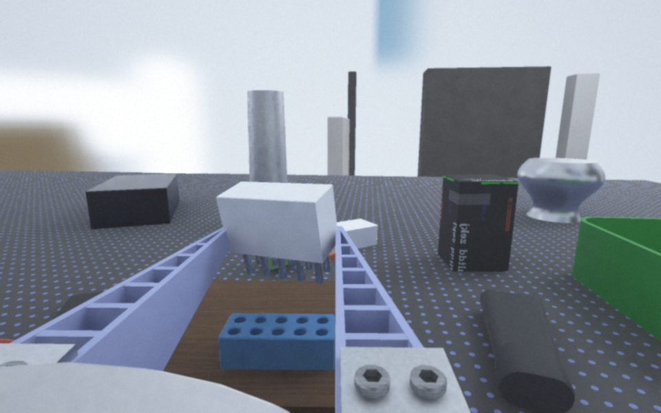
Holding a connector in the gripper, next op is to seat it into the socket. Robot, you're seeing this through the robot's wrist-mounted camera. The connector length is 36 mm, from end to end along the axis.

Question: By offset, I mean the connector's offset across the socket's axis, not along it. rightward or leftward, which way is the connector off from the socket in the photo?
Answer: rightward
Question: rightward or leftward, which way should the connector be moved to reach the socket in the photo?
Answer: leftward
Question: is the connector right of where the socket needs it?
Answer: yes
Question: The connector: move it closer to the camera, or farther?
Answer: Closer
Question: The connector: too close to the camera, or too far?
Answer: Too far
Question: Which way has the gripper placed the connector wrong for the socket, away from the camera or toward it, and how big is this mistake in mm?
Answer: Away from the camera, 17 mm.
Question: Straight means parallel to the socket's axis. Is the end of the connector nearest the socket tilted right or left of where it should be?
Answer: right
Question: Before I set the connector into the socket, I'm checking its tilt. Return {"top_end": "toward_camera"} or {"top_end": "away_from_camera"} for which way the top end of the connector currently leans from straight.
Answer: {"top_end": "toward_camera"}
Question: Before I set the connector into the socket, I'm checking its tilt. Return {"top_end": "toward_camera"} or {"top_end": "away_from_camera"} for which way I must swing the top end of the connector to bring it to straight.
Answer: {"top_end": "away_from_camera"}
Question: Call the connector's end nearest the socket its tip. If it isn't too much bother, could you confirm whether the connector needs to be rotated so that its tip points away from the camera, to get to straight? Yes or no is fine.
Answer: No
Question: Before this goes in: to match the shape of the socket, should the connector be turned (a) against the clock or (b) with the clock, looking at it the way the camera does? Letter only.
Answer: a
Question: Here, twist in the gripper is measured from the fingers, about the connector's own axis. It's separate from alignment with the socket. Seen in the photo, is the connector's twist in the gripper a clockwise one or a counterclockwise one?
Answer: It's a clockwise twist.
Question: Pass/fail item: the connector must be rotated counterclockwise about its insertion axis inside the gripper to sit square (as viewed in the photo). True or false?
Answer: True
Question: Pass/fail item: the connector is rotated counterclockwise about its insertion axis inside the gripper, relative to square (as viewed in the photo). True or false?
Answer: False
